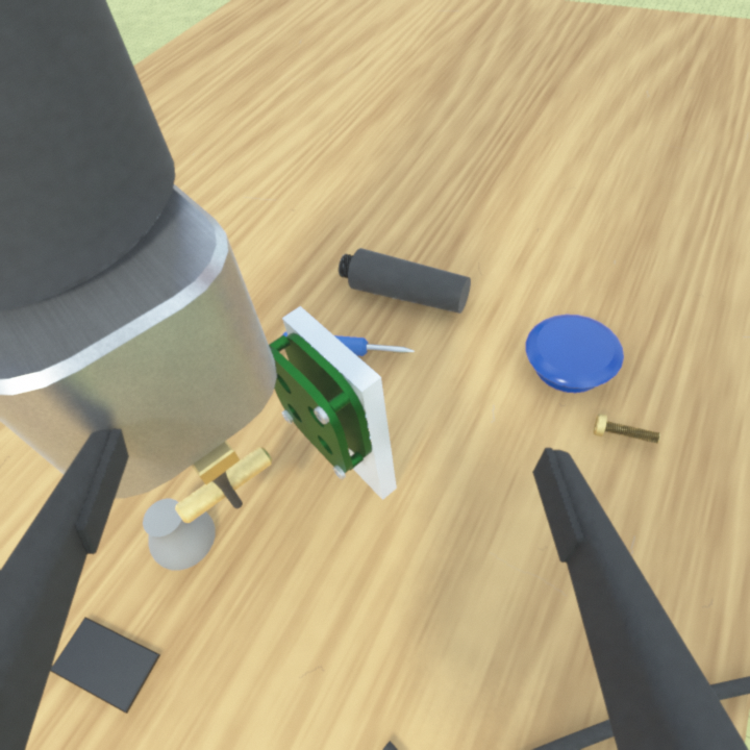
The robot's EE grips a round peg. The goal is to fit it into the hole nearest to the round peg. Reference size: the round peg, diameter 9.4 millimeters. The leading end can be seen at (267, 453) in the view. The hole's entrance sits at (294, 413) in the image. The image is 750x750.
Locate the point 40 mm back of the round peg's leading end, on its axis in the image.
(186, 511)
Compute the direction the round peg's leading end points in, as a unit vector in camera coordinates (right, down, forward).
[0.76, -0.53, 0.38]
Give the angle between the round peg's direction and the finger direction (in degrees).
87°
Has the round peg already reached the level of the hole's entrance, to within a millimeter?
No
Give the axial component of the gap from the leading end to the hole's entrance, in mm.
19.8 mm
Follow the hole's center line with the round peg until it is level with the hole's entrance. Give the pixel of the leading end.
(303, 426)
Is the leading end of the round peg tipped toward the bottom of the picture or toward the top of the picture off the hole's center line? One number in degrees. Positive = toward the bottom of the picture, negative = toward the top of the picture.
1
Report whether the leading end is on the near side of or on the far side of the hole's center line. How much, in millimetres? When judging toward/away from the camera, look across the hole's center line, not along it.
Unclear from this view: probably between 2.0 mm to the near side and 9.0 mm to the far side. I'd look again from closer, or from another side.
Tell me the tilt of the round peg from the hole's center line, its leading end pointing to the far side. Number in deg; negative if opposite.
3
